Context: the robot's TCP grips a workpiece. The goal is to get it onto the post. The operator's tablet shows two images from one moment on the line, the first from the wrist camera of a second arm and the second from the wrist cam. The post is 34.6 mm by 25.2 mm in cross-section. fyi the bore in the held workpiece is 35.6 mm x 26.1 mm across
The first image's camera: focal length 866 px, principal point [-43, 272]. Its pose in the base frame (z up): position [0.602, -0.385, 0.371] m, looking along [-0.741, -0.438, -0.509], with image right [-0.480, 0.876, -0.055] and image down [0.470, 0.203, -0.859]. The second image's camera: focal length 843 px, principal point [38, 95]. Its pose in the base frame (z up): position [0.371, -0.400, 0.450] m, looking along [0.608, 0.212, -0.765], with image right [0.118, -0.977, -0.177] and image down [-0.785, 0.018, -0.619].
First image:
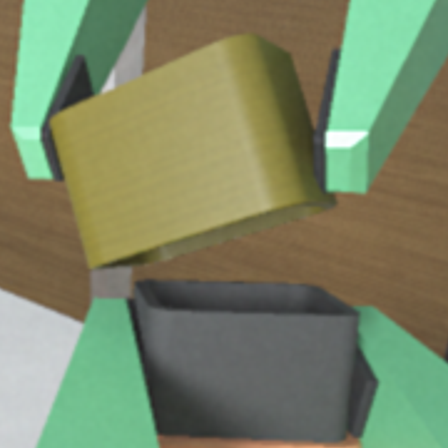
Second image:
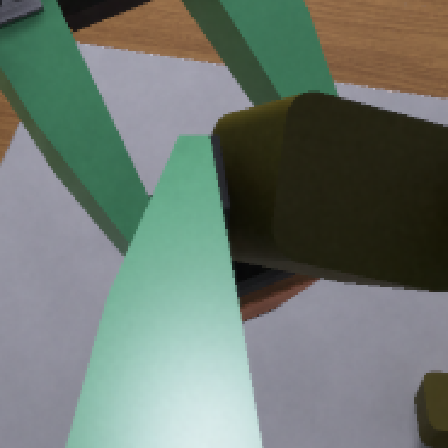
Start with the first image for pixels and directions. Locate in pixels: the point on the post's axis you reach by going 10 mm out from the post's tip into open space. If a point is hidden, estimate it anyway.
[243, 240]
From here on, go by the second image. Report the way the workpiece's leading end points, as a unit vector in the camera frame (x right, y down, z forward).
[-0.26, 0.15, 0.95]
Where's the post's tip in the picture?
[258, 216]
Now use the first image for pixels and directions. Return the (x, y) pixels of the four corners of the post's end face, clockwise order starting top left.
[131, 278], [315, 283], [367, 317], [150, 310]
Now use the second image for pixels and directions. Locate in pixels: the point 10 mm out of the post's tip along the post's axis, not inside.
[265, 206]
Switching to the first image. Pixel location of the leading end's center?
[212, 238]
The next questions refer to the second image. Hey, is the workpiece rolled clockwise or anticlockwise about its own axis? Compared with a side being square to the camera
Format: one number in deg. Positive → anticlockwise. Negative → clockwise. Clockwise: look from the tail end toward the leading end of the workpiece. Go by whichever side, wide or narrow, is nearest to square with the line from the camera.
-15
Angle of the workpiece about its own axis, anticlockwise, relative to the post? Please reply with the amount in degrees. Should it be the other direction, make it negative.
-31
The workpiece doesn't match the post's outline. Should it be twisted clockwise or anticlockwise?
anticlockwise
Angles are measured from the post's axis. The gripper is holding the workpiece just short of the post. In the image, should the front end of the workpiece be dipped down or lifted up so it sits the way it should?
down
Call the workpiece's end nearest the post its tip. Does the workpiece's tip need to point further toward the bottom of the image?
Yes
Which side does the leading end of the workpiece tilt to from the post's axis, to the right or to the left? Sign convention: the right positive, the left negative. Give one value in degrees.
-21
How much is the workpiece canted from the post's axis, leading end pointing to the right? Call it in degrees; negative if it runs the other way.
-21
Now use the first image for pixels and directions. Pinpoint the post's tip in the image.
[239, 296]
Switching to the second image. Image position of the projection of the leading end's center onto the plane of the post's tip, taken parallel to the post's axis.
[282, 208]
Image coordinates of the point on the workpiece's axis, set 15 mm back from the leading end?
[334, 194]
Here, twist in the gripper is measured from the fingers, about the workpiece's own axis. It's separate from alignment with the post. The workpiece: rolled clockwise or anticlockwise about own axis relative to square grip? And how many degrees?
9° clockwise
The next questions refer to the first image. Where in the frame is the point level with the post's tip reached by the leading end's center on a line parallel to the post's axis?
[207, 295]
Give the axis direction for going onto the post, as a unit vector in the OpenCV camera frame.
[-0.01, 0.98, 0.20]
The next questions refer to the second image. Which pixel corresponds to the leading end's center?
[290, 197]
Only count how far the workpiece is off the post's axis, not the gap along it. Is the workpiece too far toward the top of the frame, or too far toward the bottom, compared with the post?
Too far toward the top
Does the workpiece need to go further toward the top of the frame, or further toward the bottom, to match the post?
Further toward the bottom
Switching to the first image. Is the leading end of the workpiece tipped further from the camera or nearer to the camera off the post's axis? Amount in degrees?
14° nearer
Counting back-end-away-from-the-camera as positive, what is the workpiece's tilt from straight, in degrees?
14 degrees
